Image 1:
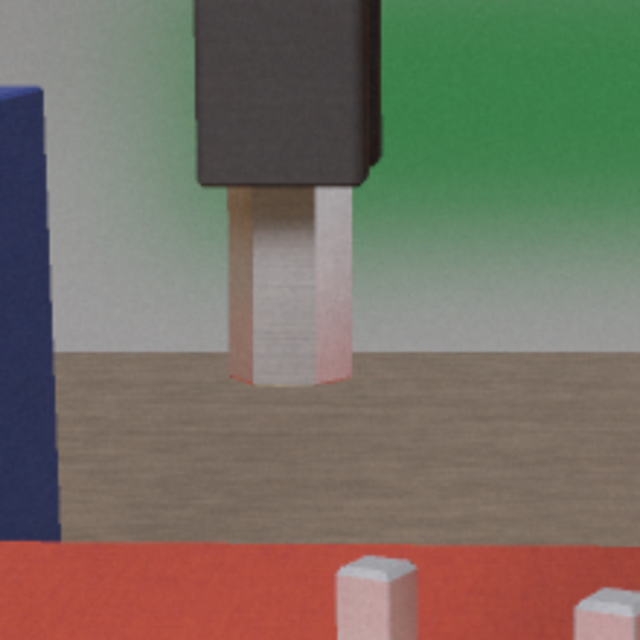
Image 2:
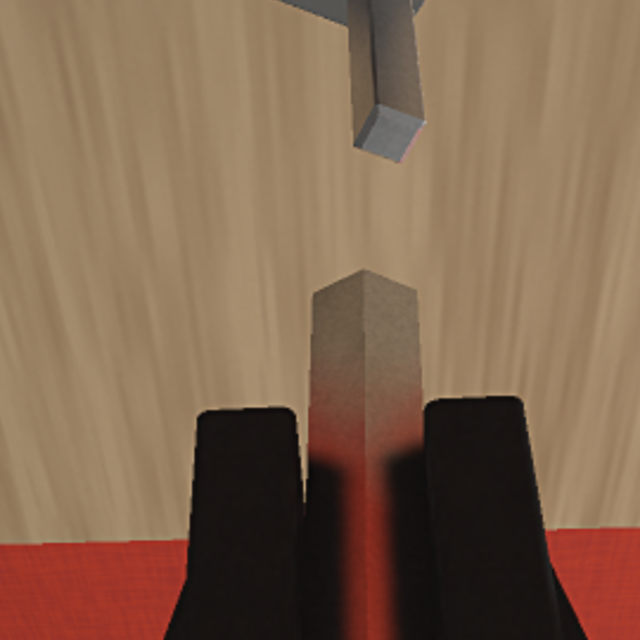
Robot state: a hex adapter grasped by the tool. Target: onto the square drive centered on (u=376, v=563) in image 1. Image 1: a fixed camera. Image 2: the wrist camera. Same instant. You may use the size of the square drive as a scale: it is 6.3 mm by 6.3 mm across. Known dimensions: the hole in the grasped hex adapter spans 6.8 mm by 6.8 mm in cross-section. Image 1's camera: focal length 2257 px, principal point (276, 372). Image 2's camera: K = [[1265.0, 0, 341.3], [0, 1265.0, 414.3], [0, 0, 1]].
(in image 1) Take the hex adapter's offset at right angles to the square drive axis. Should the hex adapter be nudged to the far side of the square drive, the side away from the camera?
No
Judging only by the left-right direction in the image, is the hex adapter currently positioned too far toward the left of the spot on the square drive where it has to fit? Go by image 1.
Yes
